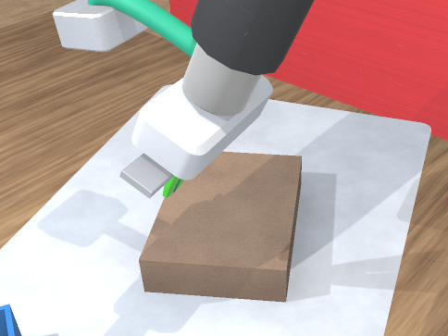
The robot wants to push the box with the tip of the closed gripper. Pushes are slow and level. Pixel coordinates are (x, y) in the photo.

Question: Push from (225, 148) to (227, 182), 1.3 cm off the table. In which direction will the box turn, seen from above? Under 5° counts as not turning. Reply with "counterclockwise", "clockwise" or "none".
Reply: none

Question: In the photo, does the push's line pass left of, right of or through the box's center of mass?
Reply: Through it

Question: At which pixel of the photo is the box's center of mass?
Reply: (230, 218)

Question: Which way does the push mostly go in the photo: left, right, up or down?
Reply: down
